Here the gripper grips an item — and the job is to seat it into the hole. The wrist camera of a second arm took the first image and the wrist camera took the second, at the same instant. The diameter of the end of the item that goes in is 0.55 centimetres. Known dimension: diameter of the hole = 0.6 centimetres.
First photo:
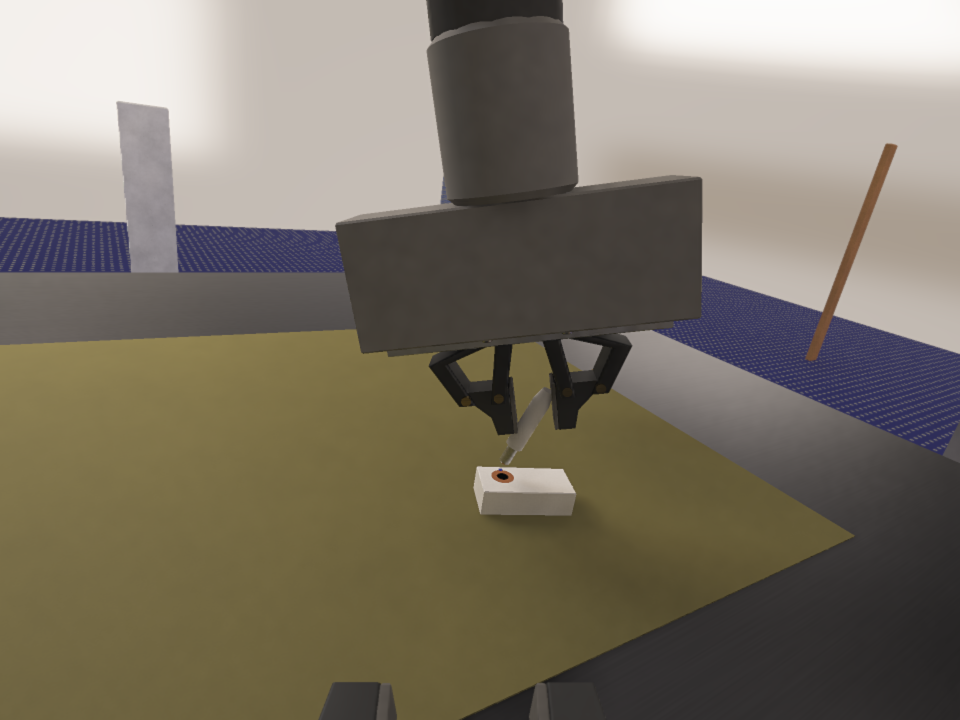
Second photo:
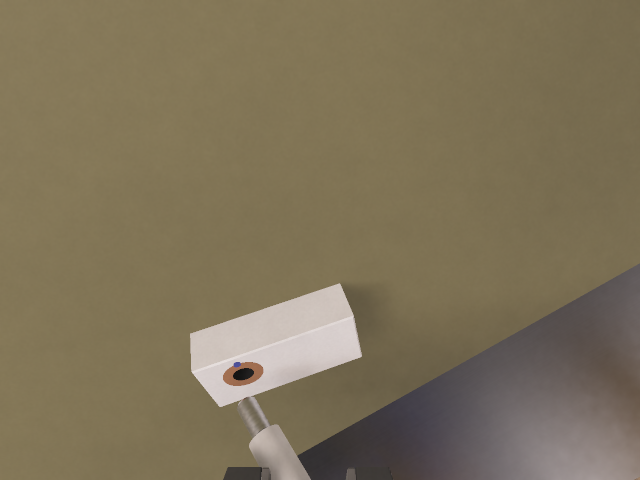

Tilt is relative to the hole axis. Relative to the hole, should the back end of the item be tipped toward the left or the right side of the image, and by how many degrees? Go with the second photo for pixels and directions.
Toward the left side, 19 degrees

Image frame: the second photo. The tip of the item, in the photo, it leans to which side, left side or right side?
left

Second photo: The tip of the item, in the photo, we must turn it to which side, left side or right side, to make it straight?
right

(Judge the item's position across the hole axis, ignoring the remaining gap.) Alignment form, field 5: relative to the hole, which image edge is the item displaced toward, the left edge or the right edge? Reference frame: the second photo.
Left edge
